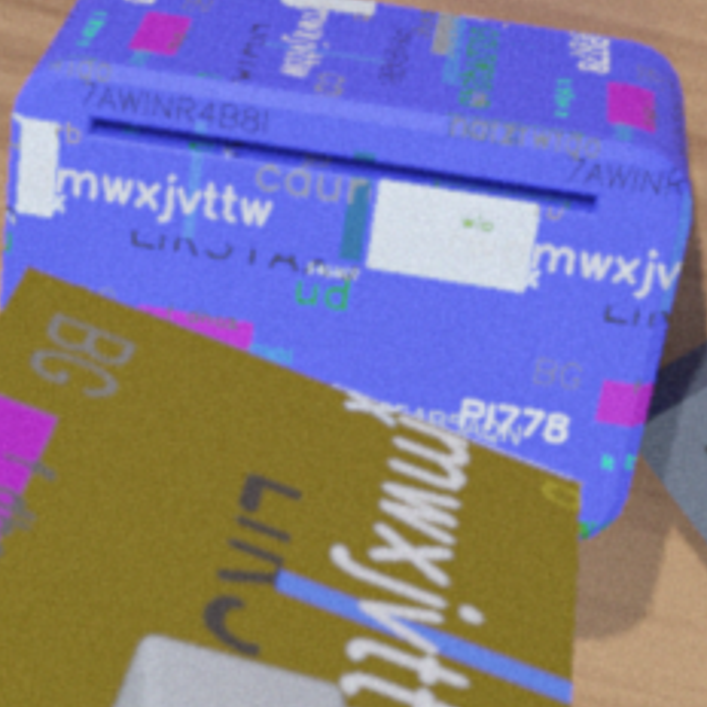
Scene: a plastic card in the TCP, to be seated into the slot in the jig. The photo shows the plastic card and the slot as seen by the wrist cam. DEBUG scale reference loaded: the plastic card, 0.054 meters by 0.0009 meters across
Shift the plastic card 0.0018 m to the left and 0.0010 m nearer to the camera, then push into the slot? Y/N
No. Twist the plastic card 13 degrees anticlockwise, as seen from its back end. Then make that move, and slide it straight in.
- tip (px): (304, 376)
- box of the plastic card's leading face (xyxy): [39, 268, 568, 483]
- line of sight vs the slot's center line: 22 degrees
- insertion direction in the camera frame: [0.15, -0.51, 0.85]
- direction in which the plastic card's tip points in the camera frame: [0.16, -0.49, 0.85]
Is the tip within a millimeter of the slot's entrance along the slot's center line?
no
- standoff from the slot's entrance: 0.0489 m
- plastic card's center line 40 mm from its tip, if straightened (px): (247, 604)
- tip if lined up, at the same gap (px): (288, 361)
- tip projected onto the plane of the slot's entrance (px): (354, 178)
